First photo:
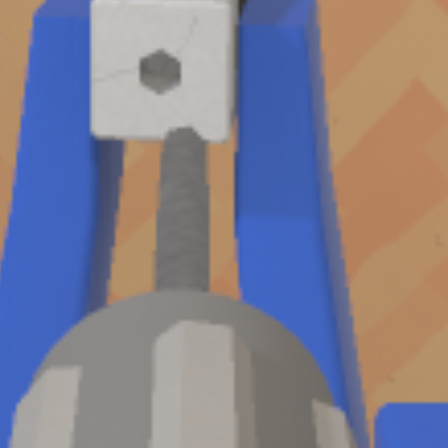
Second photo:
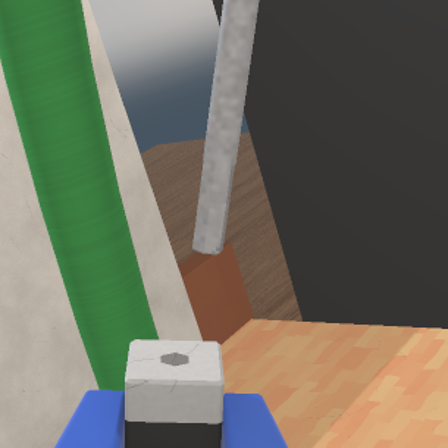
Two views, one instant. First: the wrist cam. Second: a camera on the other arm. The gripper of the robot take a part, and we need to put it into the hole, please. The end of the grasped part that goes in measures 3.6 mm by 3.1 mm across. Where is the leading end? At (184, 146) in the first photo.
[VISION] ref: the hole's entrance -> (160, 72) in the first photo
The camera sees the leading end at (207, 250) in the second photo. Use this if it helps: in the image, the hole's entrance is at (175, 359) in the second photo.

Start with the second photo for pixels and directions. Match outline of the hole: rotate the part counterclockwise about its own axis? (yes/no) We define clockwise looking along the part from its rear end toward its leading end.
yes
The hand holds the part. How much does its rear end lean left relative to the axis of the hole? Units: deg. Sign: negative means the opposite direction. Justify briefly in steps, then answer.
Leading end at (207, 250)
20 mm back along its center line: (232, 64)
If it were straight, that would be at (214, 64)
The difference has a component of 18.2 px right
At about 9.74 px/mm, that's 18.2 / 9.74 = 1.9 mm
Its rear end leans asin(1.9 / 20) = 5° that way, so its leading end points left
Answer: -5
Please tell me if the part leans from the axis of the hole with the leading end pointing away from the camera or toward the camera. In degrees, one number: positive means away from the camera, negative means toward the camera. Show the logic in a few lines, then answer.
Leading end at (207, 250)
20 mm back along its center line: (232, 64)
If it were straight, that would be at (214, 64)
The difference has a component of 0.8 px away from the camera
At about 1.09 px/mm, that's 0.8 / 1.09 = 0.7 mm
Its rear end leans asin(0.7 / 20) = 2° that way, so its leading end points toward the camera
Answer: -2
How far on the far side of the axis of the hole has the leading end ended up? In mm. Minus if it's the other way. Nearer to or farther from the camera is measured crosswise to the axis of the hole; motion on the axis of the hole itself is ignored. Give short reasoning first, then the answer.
The second photo: leading end at (207, 250), hole at (175, 359)
The first photo: leading end at (184, 146), hole at (160, 72)
Let g be the gap along the axis, d the offset away from the second photo's camera, and s the offset to the right in the second photo
s ≈ 3.3 mm
In the second photo it looks 12.2 mm out along the axis: 0.91 g + 0.42 d - 0.01 s = 12.2
In the first photo it looks 4.5 mm out along the axis: 0.31 g - 0.9 d - 0.3 s = 4.5
Solving: g = 14.0 mm, d = -1.3 mm
Answer: -1.3
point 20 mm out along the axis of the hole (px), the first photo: (130, 152)
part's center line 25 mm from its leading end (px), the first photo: (182, 257)
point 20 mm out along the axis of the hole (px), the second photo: (179, 194)
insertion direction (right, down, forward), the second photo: [-0.03, 0.92, 0.39]
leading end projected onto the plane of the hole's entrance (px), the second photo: (202, 364)
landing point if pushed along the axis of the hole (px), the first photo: (201, 90)
